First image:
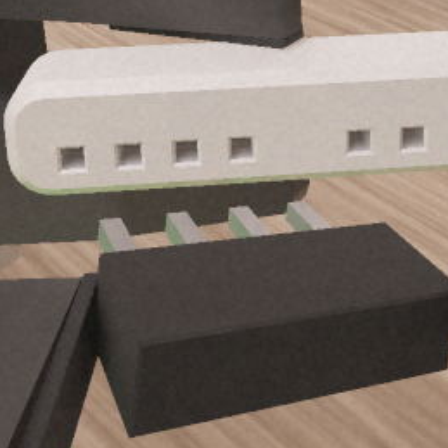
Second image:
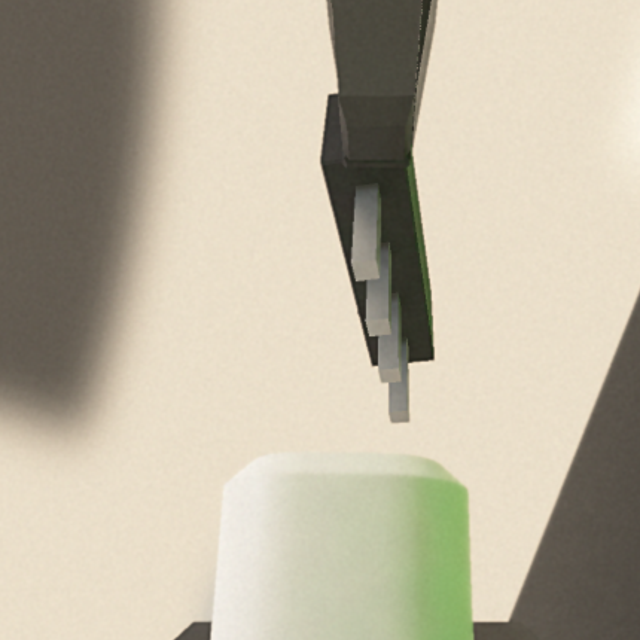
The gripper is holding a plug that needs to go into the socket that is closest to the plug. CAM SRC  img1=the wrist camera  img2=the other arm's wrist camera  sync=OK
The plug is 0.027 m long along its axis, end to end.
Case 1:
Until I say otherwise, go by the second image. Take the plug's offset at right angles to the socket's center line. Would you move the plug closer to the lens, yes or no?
Yes

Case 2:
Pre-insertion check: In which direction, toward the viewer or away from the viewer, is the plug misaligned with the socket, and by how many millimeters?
Away from the viewer, 6.7 mm

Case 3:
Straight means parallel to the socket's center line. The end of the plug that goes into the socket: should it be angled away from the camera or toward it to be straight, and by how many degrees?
Away from the camera, 20°
